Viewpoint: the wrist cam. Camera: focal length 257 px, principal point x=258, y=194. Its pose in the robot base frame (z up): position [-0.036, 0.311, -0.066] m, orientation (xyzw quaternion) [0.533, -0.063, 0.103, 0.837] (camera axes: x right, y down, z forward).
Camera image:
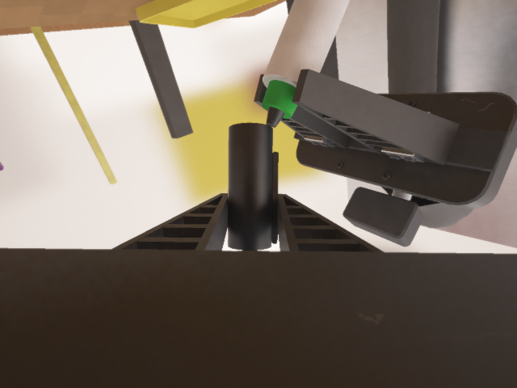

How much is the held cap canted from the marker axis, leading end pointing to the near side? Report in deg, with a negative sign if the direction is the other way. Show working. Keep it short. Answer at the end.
If it were straight, the held cap would be seen about 79° from end-on
It's seen about 76° from end-on
Its tail end leans 79 - 76 = 3° to the near side, so its leading end points to the far side
Final answer: -3
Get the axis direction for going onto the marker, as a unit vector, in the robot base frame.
[0.59, -0.31, -0.74]
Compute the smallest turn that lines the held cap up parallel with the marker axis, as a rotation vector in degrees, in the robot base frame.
[1, -20, 9]
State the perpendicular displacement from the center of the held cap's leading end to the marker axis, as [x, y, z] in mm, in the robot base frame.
[6.4, 4.3, 3.3]
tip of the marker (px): x=270, y=125
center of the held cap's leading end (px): x=250, y=128
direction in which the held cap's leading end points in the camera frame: [0.01, -1.00, -0.01]
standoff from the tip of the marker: 4.1 mm
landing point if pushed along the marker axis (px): x=254, y=119
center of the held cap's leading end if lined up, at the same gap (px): x=267, y=133
